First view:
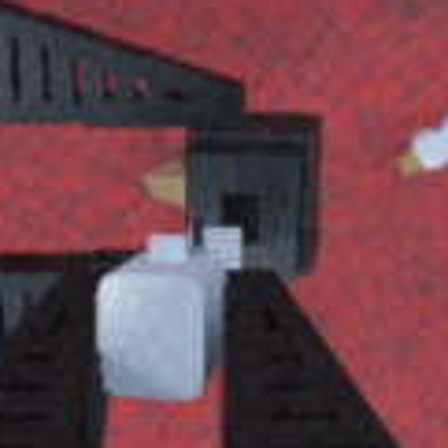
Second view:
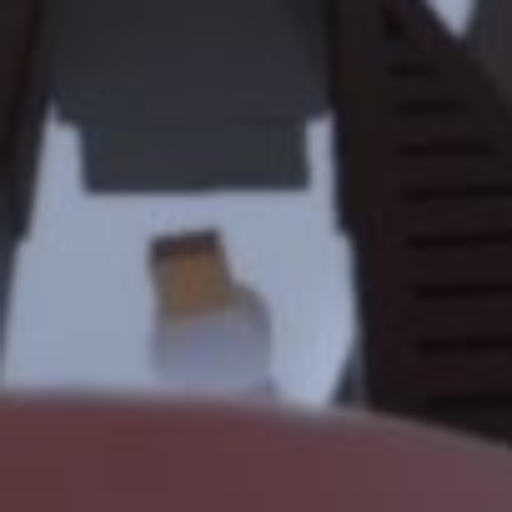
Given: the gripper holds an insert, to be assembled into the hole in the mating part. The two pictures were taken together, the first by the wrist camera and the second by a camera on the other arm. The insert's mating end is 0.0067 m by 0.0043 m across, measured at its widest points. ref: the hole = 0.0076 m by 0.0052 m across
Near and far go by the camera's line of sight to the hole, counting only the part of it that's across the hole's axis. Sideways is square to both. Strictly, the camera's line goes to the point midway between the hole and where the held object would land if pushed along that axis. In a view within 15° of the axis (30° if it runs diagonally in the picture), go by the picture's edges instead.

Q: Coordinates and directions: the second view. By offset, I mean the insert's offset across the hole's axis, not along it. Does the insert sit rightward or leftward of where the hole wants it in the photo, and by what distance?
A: Leftward, 2.3 mm

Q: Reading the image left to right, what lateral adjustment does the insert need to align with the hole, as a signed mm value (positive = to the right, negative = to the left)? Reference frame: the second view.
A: +2.3 mm

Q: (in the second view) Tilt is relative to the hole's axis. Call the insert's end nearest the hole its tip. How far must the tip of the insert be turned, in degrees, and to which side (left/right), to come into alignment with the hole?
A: 10 degrees, right

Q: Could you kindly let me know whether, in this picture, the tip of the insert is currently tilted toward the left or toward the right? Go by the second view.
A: The tip is tilted toward the left.
